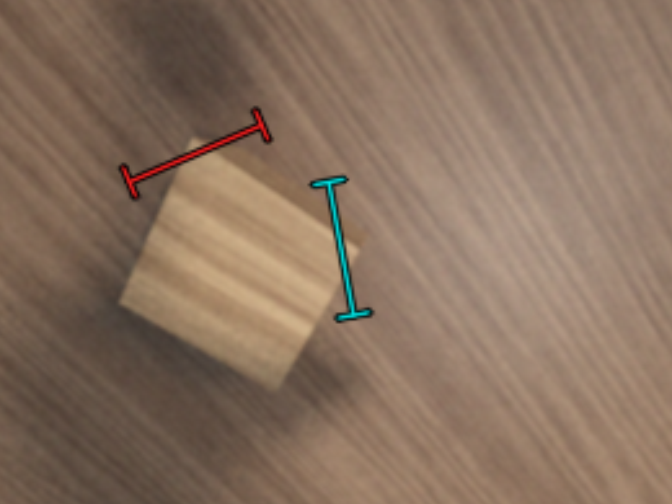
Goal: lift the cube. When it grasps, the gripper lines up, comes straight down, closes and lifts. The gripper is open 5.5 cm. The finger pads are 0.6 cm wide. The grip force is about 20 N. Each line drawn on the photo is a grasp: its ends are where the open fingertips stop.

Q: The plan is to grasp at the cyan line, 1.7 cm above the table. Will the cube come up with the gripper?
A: No
